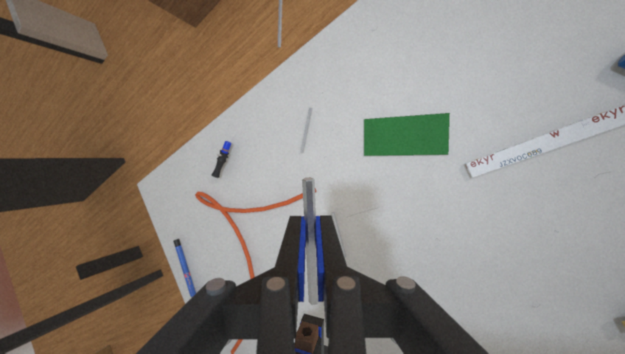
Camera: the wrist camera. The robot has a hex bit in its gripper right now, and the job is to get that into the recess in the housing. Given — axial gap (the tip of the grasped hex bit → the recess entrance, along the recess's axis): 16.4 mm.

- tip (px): (313,301)
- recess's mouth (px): (306,331)
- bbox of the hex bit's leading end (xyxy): [308, 297, 318, 305]
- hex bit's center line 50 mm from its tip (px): (309,202)
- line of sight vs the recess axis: 42.0°
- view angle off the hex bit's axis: 45.6°
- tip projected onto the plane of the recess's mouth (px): (313,329)
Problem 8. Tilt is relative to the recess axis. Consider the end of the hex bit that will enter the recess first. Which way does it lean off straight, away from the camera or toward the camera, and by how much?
Away from the camera, 1.5°
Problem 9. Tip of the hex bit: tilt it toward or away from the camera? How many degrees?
Toward, 1.5°
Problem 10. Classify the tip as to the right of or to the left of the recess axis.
right
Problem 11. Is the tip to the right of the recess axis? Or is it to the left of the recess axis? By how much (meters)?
right, 0.0033 m
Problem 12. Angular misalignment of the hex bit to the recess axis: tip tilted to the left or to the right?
right
